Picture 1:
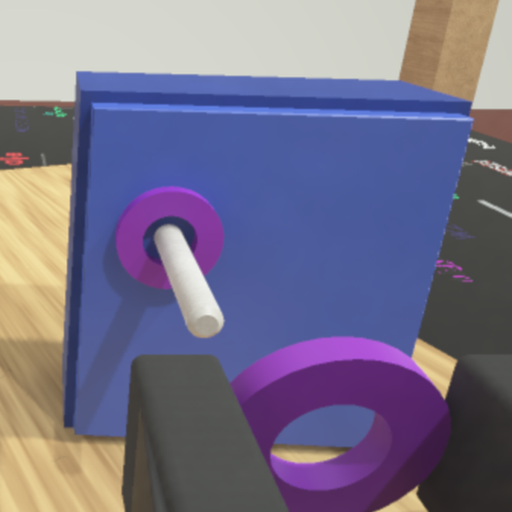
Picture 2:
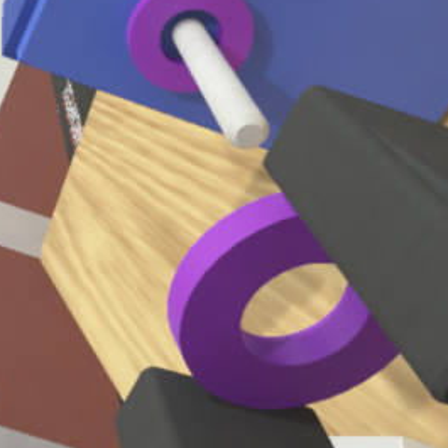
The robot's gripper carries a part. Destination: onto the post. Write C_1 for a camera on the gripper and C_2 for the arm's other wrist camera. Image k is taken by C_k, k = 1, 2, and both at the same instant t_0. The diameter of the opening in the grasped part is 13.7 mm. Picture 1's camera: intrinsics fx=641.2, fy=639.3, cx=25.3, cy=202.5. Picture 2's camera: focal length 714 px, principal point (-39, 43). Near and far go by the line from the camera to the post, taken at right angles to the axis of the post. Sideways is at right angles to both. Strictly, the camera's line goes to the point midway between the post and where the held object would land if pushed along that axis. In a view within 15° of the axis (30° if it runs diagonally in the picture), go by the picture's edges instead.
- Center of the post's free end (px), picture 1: (206, 325)
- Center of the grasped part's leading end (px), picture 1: (316, 422)
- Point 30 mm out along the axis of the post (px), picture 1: (252, 429)
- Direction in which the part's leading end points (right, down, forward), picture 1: [-0.01, -0.45, 0.89]
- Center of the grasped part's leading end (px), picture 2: (286, 288)
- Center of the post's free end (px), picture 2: (249, 135)
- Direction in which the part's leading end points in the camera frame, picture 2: [-0.08, -0.39, 0.92]
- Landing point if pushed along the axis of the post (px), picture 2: (192, 101)
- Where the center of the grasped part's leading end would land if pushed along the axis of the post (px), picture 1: (226, 270)

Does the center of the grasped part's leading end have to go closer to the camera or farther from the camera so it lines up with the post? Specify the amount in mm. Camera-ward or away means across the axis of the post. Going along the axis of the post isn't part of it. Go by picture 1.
9.0 mm farther

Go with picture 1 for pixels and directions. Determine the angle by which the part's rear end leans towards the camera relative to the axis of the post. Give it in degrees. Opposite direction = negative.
-8
